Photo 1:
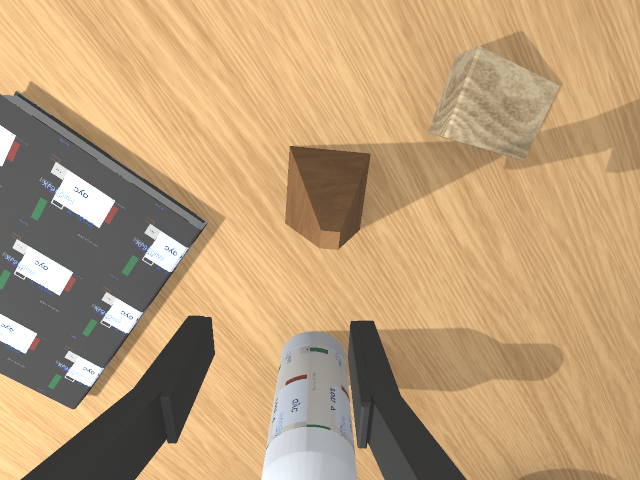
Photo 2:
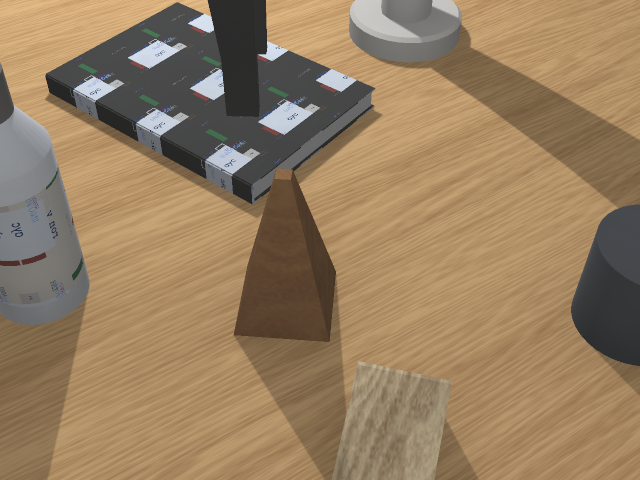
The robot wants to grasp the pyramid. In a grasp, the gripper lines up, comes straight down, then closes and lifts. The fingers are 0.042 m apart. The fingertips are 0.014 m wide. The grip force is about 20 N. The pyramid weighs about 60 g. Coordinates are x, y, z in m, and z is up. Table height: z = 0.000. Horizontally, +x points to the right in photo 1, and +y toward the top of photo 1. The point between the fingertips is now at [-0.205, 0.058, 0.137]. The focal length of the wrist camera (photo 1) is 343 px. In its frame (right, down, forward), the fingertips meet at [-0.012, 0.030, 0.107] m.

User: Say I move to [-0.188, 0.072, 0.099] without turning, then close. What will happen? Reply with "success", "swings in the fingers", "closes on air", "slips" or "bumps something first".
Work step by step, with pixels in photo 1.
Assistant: Open fingertips: [278, 247] and [383, 250]
Their height above the table: 0.099 m
Way in: clear.
Between the pads: nothing. They close 0.005 m short of it.
Answer: closes on air

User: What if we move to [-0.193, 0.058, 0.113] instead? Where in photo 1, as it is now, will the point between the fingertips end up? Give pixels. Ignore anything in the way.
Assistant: [319, 297]

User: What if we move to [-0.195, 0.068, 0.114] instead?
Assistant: [314, 275]

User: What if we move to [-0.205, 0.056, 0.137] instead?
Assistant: [281, 342]

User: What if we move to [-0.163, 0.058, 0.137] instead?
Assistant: [414, 337]
